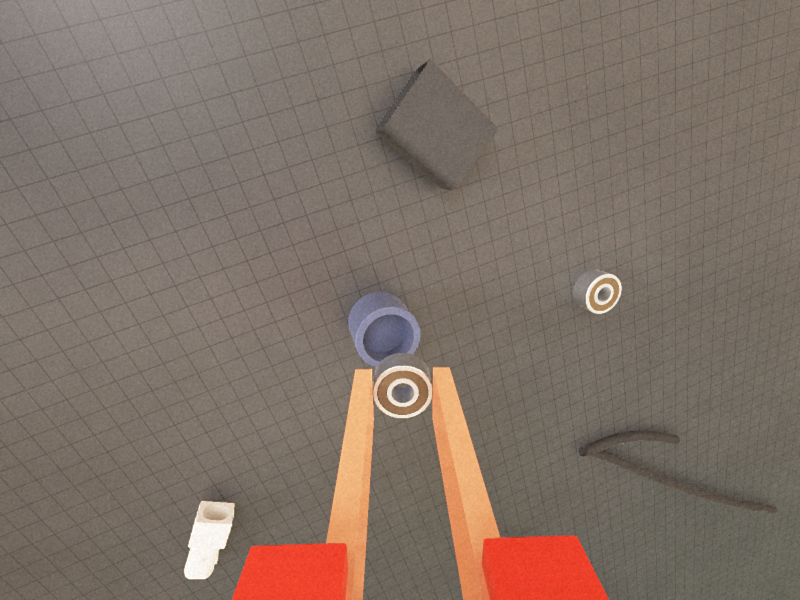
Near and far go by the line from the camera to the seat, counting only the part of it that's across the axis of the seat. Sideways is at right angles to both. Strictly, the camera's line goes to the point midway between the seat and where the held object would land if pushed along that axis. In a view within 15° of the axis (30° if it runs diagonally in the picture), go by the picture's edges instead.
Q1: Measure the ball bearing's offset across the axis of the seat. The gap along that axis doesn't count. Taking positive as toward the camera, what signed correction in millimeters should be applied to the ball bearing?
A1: +6.9 mm
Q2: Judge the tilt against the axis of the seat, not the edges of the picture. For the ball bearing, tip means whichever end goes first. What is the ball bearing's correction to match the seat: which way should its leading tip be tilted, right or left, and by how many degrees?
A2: Left, 12 degrees
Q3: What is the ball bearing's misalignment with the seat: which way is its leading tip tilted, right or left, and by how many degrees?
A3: Right, 12 degrees
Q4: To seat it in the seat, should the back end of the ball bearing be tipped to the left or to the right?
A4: right
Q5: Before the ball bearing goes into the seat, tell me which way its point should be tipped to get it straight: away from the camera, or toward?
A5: Toward
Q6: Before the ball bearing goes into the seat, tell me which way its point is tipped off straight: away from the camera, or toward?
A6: Away
